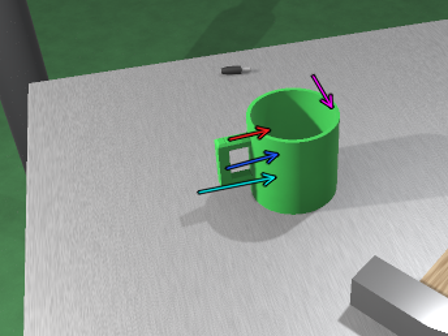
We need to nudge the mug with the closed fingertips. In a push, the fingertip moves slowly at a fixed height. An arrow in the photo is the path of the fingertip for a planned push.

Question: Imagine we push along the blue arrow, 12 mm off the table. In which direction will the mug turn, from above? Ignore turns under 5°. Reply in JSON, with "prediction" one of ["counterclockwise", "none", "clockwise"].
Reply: {"prediction": "clockwise"}
